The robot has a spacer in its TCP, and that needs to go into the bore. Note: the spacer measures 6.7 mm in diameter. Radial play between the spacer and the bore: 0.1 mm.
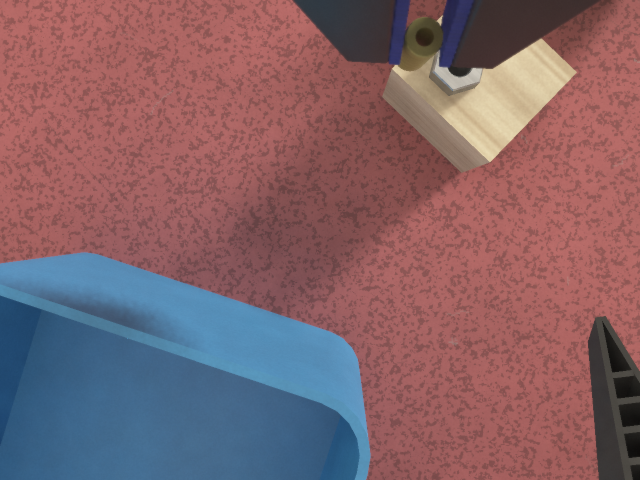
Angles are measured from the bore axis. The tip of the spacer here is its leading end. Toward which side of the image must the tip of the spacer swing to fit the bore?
Right
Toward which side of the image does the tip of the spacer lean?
Left
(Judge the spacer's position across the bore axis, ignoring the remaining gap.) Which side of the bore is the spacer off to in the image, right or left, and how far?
Left, 18.9 mm
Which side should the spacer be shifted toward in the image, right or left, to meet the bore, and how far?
Right, 18.9 mm
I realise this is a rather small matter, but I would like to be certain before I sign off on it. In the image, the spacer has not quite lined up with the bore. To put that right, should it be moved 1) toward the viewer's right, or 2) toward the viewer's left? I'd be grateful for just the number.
1
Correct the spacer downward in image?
No
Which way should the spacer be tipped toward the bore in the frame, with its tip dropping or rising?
dropping
